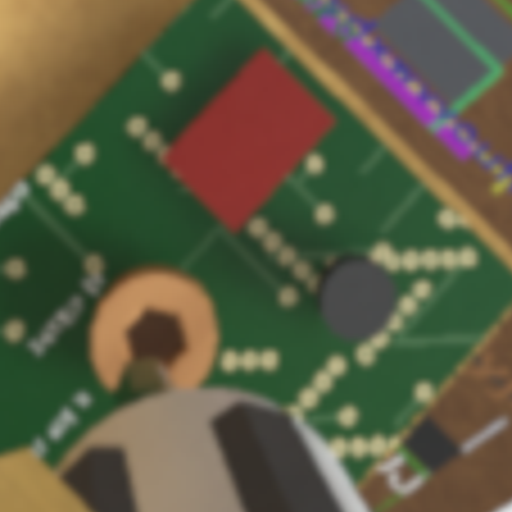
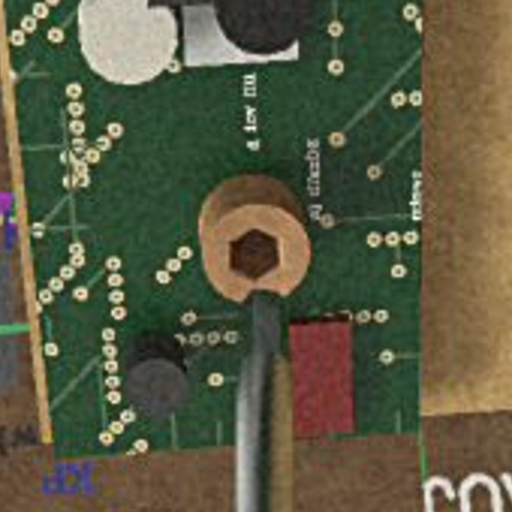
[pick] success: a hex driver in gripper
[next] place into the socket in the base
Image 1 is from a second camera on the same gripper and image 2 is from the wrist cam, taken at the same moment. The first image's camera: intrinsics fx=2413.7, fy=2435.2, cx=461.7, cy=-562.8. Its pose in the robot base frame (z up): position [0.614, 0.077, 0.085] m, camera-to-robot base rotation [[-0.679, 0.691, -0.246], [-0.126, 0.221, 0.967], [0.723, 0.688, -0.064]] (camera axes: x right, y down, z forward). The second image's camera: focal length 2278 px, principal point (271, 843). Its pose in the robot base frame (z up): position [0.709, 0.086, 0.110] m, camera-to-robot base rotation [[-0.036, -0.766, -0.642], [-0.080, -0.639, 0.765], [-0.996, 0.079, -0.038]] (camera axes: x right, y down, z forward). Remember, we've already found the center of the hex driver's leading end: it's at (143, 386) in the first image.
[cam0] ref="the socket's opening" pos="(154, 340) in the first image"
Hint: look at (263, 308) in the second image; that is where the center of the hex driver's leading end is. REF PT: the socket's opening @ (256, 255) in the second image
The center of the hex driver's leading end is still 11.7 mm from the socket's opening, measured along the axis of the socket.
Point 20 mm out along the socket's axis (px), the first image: (155, 386)
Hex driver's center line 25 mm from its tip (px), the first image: (169, 481)
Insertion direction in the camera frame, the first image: [-0.13, 0.22, 0.97]
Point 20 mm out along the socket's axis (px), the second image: (277, 378)
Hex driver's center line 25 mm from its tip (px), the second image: (265, 488)
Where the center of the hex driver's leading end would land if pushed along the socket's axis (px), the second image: (251, 239)
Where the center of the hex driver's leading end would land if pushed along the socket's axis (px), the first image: (143, 359)
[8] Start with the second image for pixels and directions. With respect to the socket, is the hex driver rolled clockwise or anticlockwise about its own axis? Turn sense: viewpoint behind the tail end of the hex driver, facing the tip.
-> Anticlockwise
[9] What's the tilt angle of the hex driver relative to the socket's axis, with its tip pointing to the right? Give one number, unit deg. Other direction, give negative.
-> +4
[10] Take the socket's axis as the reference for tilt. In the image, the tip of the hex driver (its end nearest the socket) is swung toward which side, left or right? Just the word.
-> right
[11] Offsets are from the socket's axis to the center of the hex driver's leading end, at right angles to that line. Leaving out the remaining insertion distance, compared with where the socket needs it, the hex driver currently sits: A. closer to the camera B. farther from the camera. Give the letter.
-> A
